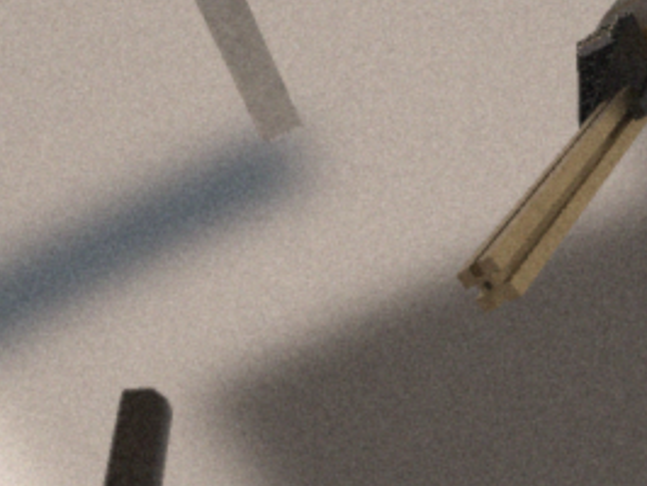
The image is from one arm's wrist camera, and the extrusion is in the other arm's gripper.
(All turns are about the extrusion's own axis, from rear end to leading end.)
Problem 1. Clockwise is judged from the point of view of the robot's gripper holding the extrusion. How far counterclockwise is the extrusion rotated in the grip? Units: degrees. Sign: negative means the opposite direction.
-9
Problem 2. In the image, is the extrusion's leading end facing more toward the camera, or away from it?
toward
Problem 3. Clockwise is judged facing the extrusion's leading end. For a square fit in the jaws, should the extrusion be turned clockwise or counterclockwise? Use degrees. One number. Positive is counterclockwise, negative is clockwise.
-9
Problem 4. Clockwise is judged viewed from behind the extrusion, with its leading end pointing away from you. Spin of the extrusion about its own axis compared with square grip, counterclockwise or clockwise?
clockwise
